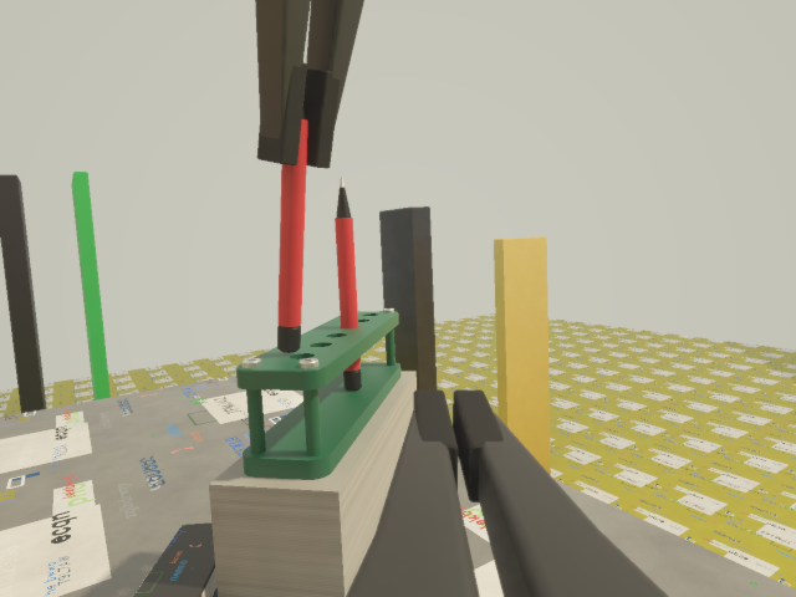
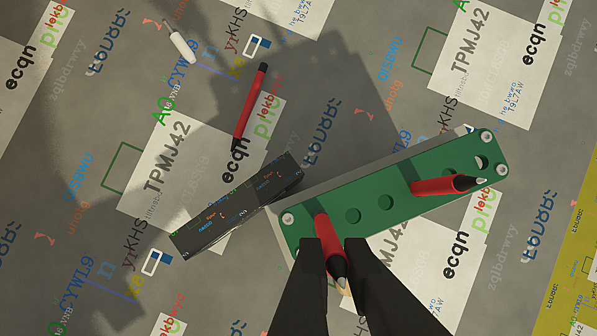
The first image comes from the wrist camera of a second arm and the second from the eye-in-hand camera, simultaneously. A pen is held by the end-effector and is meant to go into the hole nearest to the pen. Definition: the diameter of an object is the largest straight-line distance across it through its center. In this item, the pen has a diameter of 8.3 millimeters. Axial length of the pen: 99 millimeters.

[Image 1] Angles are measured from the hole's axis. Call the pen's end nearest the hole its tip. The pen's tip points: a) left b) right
a
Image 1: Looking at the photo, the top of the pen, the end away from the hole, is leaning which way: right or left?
right
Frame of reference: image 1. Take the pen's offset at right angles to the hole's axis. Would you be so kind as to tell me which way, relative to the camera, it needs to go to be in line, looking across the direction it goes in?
Toward the camera
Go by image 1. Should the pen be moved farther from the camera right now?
No
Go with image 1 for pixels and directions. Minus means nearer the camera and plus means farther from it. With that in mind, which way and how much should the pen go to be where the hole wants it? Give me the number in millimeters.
-4.9 mm
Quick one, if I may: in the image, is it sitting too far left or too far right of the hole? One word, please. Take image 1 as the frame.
left
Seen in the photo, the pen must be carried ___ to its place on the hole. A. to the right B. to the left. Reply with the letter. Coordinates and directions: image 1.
A
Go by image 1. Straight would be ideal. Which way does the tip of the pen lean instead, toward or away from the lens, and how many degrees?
Away from the lens, 7°
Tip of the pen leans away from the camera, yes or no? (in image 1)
Yes
